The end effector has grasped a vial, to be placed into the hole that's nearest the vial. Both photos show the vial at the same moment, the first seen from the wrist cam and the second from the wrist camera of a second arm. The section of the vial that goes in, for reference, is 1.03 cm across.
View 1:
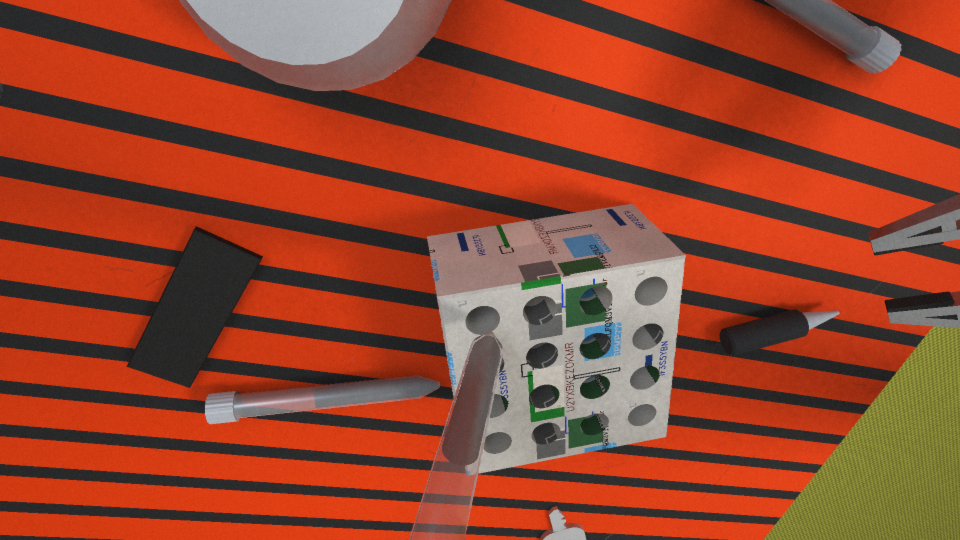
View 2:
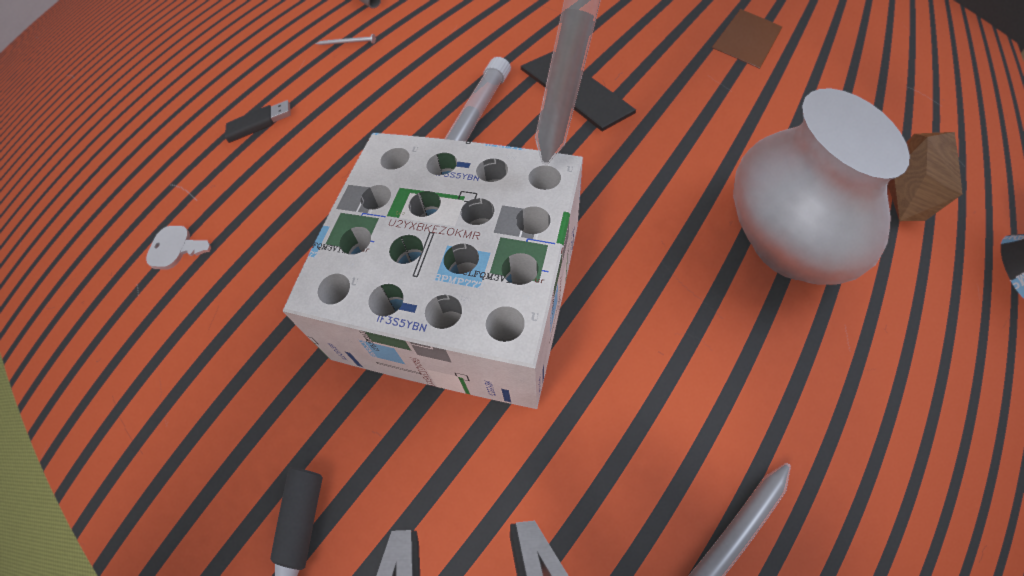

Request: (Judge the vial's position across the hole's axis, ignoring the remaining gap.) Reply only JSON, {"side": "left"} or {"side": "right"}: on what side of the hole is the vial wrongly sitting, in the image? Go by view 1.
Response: {"side": "right"}

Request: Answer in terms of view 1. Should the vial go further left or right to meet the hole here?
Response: left

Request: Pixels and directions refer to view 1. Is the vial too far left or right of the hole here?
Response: right

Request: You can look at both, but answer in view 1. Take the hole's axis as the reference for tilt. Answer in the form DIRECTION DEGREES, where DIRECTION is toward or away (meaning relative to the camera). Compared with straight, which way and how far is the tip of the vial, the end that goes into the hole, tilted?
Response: away 11

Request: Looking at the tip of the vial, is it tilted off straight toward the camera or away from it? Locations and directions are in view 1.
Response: Away

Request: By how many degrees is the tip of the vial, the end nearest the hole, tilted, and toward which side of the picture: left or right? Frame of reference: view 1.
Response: 15° to the right
